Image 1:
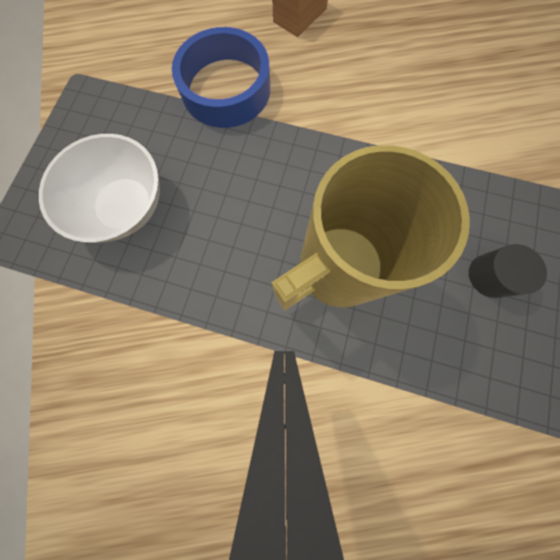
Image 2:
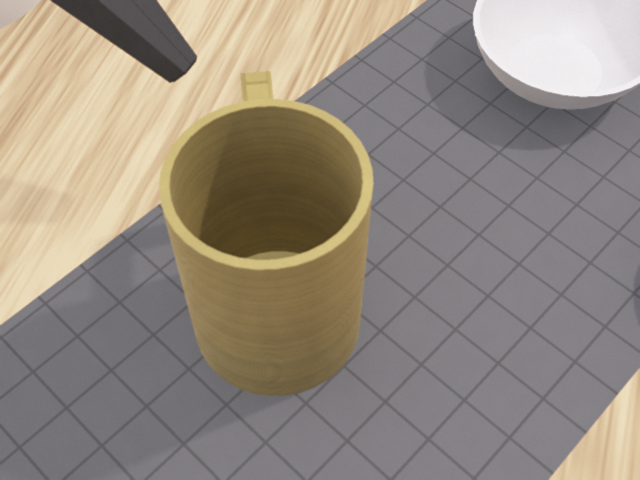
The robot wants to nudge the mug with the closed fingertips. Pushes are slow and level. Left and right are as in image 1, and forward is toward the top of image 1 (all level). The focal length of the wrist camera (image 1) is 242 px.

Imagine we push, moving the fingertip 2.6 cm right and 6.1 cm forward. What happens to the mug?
It slides, and turns clockwise by about 20° (seen from above).

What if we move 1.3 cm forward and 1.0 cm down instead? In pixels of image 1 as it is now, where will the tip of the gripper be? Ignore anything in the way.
(284, 330)

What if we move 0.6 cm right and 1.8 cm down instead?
(294, 353)
